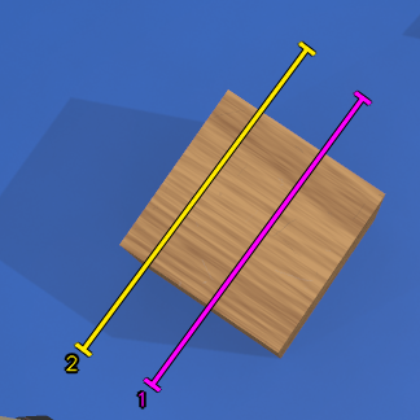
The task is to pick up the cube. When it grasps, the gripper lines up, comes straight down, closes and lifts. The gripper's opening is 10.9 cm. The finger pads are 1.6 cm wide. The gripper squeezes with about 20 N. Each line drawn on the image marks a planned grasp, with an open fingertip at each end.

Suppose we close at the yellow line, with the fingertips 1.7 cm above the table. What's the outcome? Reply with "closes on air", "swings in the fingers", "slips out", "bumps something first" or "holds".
holds
